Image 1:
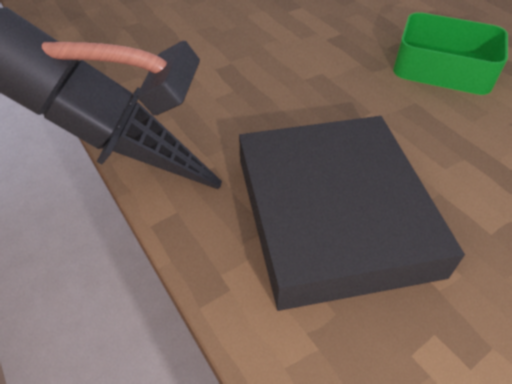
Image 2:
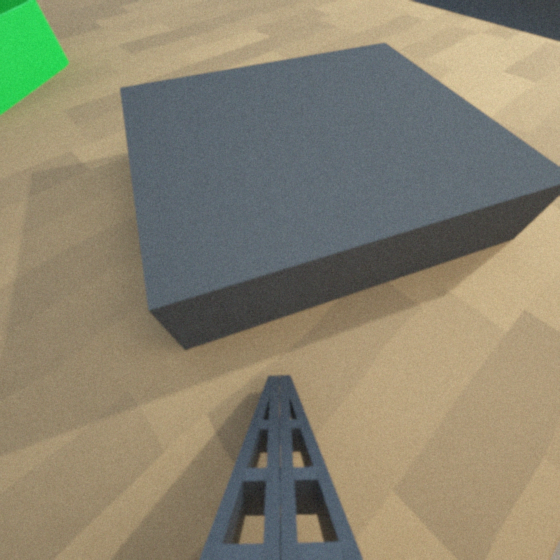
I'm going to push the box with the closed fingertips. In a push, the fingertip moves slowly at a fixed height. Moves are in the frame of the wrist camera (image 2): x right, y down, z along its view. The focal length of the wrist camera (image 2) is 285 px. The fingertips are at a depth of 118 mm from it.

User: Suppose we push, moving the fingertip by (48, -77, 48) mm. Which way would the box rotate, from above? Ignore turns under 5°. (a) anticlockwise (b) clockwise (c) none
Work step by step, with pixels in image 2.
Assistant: The push goes from (279, 380) to (362, 220).
In image 2, it goes mostly up.
The center of mass is at (308, 160). Projected to the push's height, it's at (306, 183).
The push's line passes right of the center of mass.
Pushing up, right of the center of mass, turns it counterclockwise.
Answer: a
